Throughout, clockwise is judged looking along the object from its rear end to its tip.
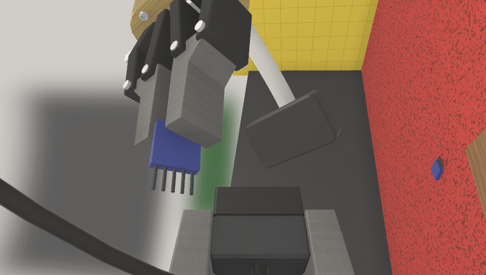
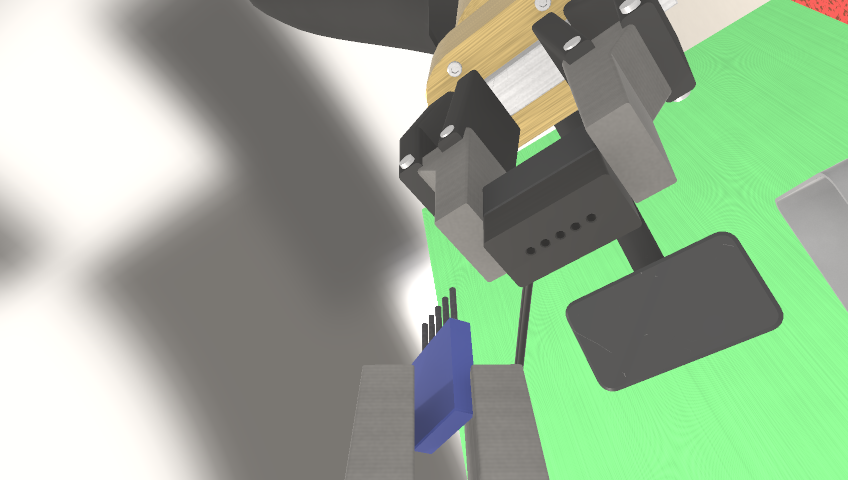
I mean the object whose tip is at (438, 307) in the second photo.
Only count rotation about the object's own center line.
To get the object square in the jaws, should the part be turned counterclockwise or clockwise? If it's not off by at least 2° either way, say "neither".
counterclockwise
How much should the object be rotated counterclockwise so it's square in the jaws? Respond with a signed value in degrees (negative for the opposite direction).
23.9
